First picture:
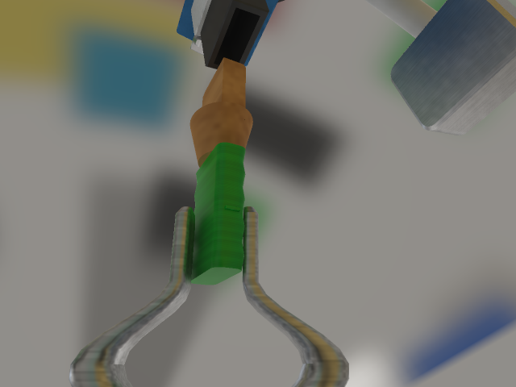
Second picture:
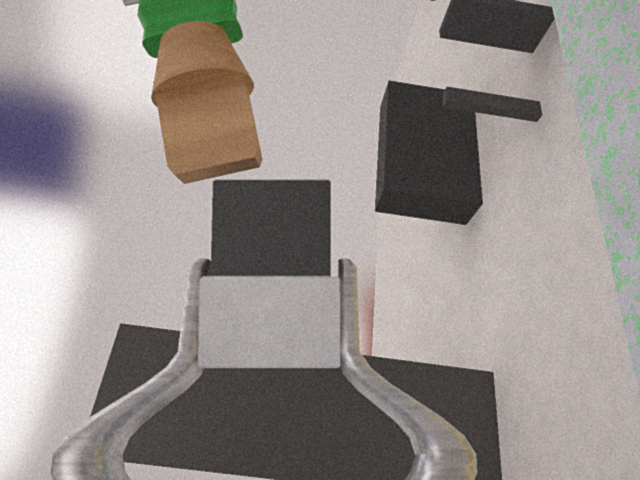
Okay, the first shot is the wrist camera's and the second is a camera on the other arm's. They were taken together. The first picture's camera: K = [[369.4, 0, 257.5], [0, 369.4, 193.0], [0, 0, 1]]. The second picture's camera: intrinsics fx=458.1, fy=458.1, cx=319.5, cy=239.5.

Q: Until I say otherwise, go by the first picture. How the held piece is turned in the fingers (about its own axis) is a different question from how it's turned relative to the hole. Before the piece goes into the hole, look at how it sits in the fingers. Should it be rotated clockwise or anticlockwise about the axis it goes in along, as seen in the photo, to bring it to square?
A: It should be rotated anticlockwise.

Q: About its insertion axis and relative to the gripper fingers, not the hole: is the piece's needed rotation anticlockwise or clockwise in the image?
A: anticlockwise

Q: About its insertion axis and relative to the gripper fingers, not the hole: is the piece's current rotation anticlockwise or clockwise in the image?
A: clockwise

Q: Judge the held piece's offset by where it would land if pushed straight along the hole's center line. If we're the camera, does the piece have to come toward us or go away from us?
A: toward us

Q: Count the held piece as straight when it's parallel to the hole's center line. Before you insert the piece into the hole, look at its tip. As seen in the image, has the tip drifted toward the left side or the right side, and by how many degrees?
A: The right side, 11 degrees

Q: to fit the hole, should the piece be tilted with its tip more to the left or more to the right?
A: left

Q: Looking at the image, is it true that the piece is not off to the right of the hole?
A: Yes

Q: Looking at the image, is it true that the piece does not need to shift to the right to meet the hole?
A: No

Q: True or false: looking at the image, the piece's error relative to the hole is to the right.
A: False

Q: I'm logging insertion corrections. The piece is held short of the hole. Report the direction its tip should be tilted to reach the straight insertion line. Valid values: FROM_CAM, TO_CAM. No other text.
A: FROM_CAM
